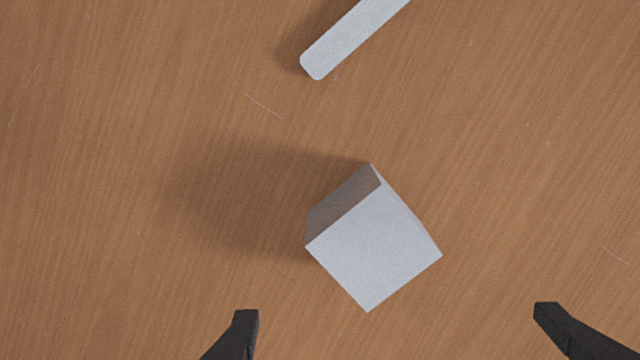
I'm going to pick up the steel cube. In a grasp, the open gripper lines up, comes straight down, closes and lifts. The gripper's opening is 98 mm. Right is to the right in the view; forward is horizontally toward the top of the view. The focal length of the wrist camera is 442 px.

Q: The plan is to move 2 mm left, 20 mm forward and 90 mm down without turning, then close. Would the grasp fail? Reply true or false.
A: true

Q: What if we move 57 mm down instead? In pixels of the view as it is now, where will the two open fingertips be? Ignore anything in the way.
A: (272, 250) and (476, 245)

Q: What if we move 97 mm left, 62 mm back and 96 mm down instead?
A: (118, 319) and (281, 315)

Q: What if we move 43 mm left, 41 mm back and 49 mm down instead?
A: (185, 335) and (387, 329)

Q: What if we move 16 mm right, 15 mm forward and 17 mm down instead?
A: (305, 258) and (558, 252)
